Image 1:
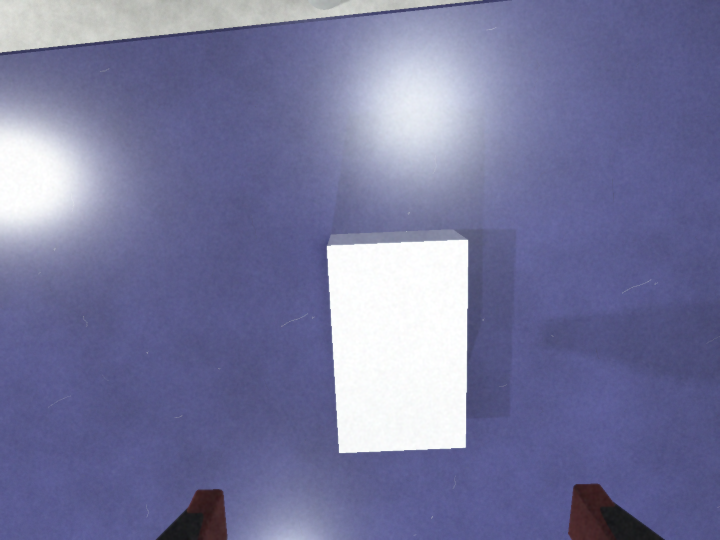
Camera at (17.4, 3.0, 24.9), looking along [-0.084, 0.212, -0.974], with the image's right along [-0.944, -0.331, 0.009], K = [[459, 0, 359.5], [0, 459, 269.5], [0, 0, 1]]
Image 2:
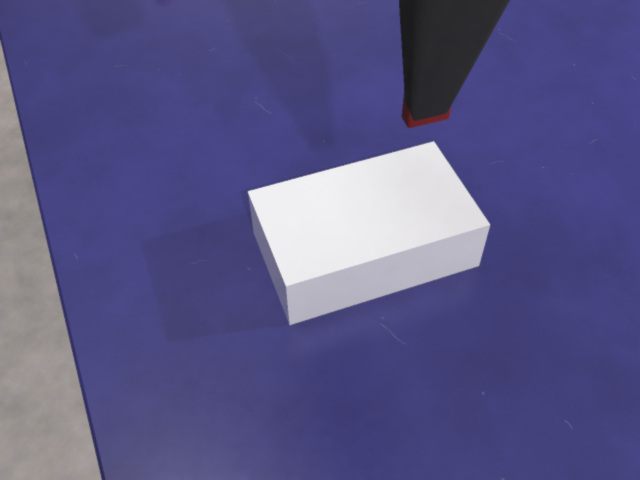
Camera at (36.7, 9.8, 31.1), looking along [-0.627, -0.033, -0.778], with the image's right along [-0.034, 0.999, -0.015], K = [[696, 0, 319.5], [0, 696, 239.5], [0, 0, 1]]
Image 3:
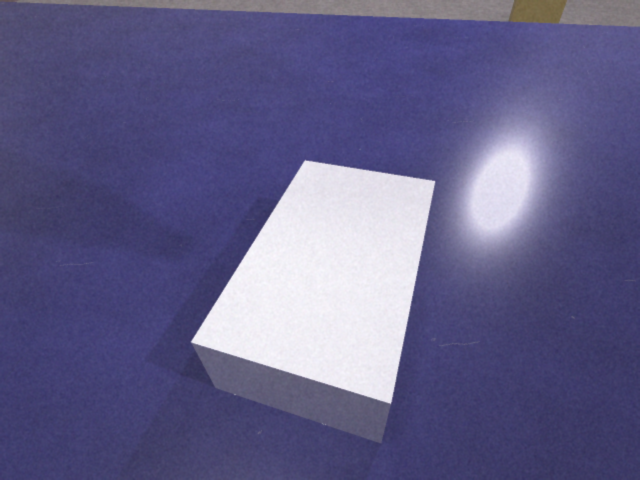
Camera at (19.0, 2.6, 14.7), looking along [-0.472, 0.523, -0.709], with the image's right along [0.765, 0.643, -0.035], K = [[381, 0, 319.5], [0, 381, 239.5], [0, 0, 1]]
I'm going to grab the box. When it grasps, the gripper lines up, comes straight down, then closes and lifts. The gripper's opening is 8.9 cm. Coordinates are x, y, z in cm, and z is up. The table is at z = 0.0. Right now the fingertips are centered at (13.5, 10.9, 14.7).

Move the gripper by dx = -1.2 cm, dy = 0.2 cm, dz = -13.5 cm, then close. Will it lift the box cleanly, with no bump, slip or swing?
Yes.
